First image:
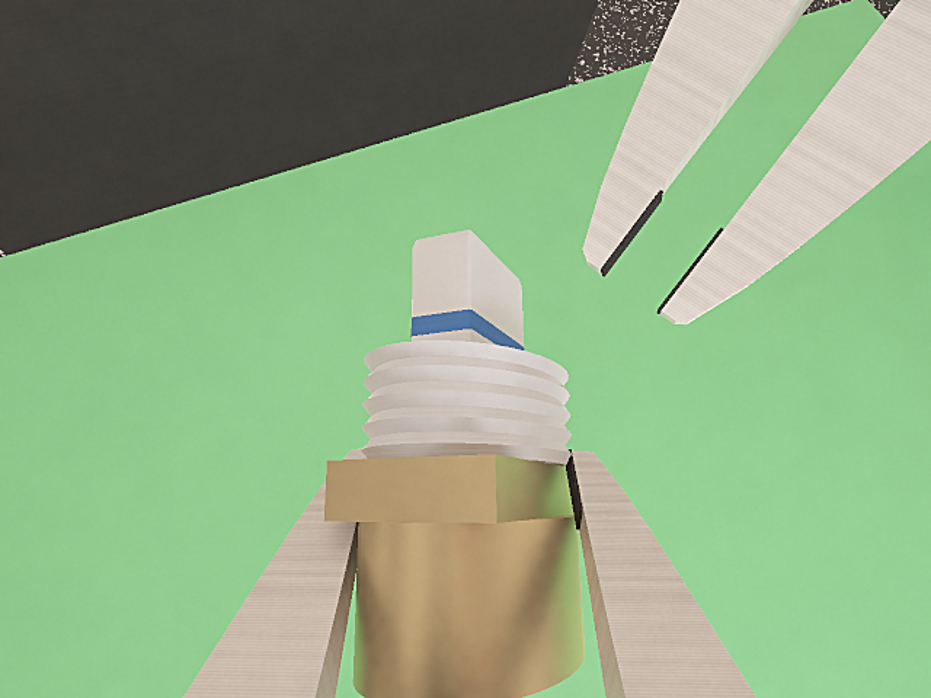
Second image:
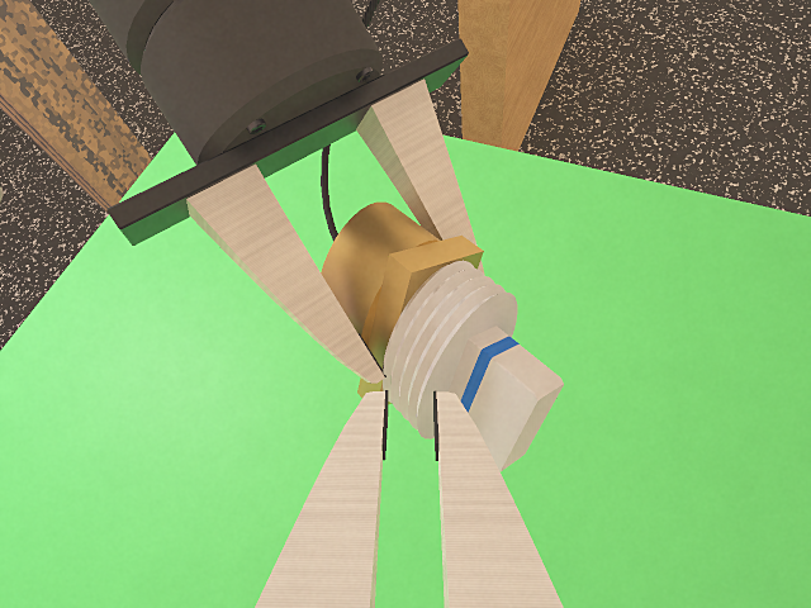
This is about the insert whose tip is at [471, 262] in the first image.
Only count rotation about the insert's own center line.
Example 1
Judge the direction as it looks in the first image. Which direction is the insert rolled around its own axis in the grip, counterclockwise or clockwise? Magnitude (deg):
22.8° counterclockwise

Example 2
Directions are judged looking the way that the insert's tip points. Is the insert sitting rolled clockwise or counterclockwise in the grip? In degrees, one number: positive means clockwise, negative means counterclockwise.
-22.8
